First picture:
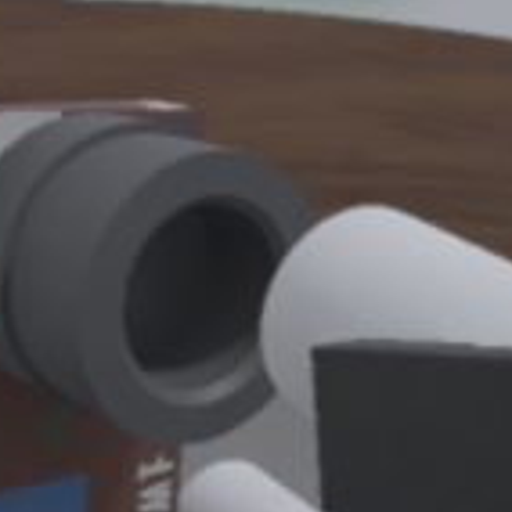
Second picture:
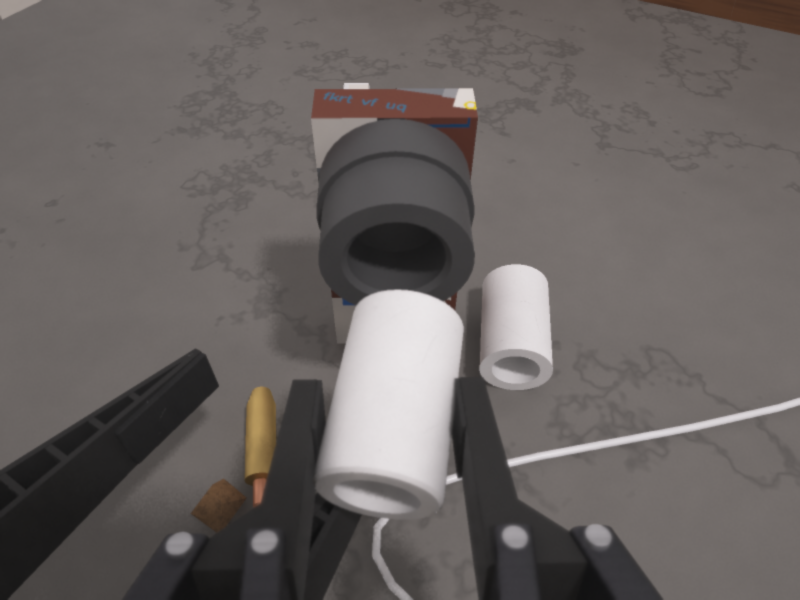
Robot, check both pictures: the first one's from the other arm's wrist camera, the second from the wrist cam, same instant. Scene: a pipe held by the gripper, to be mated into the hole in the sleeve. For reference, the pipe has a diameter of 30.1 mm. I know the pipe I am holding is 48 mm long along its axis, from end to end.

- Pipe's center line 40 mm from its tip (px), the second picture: (382, 464)
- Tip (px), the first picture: (356, 313)
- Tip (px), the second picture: (408, 324)
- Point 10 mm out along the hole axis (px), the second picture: (397, 287)
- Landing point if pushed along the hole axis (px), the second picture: (405, 250)

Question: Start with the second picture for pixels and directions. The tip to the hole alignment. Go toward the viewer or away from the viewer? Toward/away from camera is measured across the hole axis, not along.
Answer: Away

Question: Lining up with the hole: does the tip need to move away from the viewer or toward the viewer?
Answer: Away
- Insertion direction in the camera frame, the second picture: [-0.02, -0.76, 0.65]
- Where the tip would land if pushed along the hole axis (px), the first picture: (226, 266)
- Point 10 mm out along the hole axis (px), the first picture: (252, 318)
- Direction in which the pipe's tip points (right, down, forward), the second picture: [0.15, -0.79, 0.59]
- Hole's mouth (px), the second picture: (396, 263)

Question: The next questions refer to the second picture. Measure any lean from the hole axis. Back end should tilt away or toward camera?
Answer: toward

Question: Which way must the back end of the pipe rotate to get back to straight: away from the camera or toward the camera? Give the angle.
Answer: Toward the camera, 3°
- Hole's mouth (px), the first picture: (210, 302)

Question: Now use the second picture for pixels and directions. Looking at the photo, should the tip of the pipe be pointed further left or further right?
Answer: It should be pointed further left.

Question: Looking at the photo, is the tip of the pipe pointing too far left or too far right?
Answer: It's pointing too far right.
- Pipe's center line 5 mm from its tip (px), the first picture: (377, 326)
